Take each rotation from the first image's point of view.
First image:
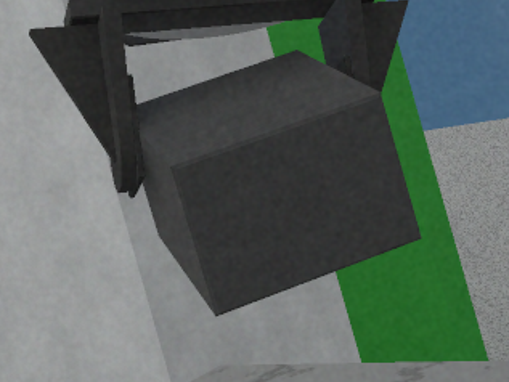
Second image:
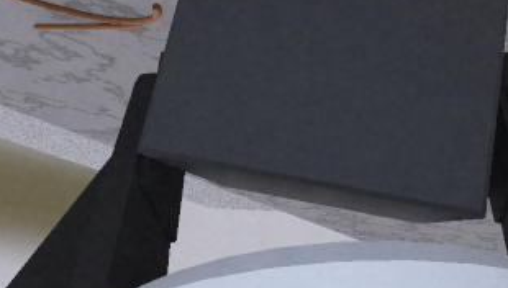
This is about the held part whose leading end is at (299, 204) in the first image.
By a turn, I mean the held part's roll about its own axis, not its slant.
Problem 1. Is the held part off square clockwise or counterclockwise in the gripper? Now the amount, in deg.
Counterclockwise, 14 degrees

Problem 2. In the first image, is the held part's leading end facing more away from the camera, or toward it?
Toward
